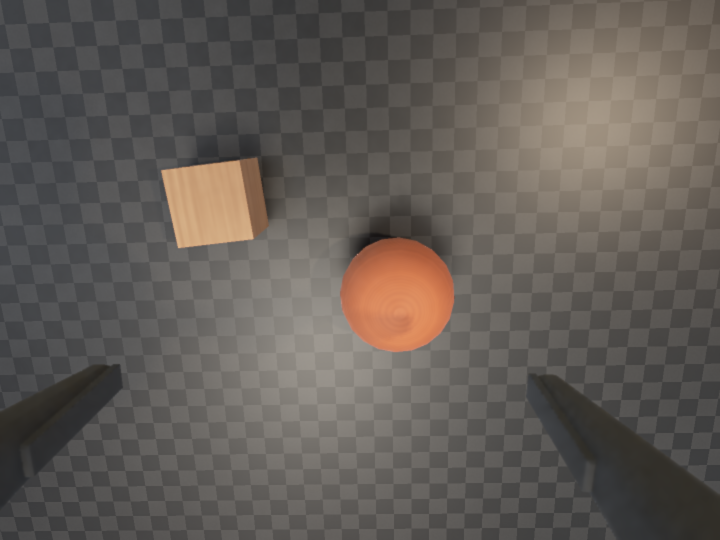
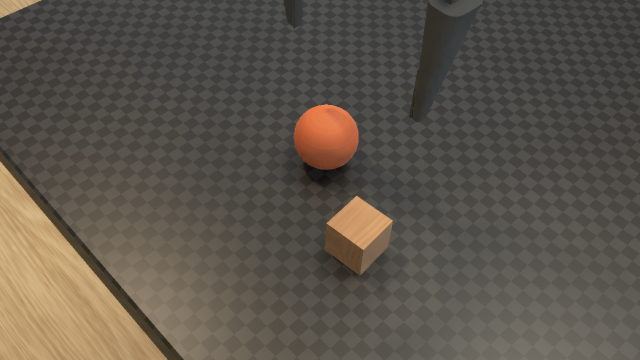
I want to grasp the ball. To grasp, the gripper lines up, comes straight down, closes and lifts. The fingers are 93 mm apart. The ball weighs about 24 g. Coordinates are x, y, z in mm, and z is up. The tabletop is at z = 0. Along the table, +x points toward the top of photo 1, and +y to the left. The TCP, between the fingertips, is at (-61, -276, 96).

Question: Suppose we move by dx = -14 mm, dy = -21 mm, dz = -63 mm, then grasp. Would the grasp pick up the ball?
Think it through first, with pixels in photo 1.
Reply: Open fingertips: (270, 330) and (529, 335)
Their height above the table: 32 mm
Way in: clear.
The fingers overlap it by 8 mm from their tips.
They meet a corner or a slope.
That's too steep for friction to hold.
Answer: No.

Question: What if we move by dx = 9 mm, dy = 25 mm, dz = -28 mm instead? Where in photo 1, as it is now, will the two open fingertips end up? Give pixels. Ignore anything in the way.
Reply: (79, 301) and (409, 308)

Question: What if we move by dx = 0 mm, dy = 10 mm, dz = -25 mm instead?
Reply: (128, 334) and (462, 341)

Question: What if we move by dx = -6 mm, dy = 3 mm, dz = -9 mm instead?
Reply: (129, 381) and (499, 389)
